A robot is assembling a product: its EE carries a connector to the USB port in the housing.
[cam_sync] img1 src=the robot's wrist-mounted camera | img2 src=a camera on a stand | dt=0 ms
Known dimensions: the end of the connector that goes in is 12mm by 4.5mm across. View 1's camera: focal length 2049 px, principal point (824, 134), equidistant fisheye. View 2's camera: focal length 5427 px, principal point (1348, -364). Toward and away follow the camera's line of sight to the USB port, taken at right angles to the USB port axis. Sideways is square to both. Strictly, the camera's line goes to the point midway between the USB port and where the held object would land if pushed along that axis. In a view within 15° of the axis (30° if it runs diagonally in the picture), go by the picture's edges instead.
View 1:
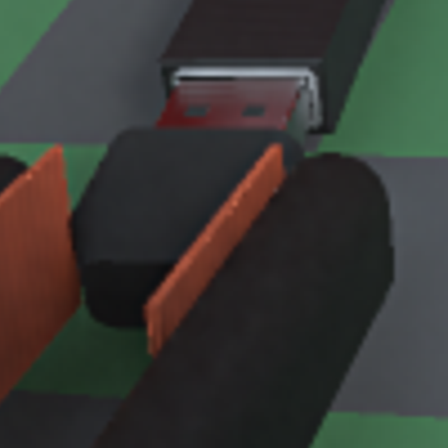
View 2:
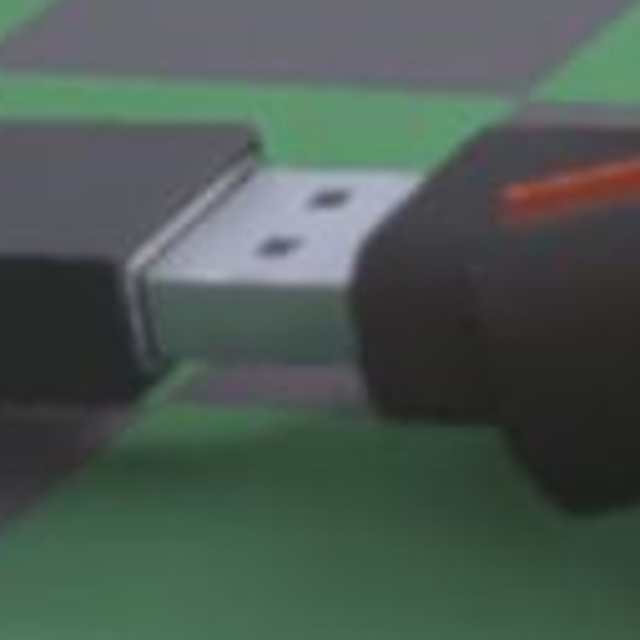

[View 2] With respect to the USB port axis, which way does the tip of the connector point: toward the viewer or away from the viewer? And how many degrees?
0 deg

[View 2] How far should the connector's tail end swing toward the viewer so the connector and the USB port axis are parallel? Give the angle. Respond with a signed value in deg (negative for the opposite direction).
0

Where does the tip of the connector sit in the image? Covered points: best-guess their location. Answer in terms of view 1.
(245, 100)

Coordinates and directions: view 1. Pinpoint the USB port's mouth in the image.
(245, 99)

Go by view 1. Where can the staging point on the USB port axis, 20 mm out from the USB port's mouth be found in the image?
(189, 223)

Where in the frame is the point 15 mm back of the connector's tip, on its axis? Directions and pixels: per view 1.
(202, 191)

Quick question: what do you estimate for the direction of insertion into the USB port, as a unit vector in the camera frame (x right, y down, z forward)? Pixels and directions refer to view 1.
[-0.01, -0.52, 0.86]

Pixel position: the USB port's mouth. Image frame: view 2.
(202, 263)

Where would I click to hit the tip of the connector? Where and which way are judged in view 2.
(205, 263)

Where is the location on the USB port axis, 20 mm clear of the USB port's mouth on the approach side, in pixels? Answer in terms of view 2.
(584, 274)

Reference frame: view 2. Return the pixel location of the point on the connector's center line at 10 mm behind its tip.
(394, 269)

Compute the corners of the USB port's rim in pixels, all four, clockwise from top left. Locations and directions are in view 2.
(132, 272), (253, 164), (269, 254), (149, 365)

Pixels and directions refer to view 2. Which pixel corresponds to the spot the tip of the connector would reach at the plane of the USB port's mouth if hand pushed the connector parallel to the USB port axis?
(202, 263)

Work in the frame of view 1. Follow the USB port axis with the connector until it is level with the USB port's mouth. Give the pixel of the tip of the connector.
(245, 99)

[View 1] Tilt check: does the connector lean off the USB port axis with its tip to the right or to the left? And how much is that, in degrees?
0 deg
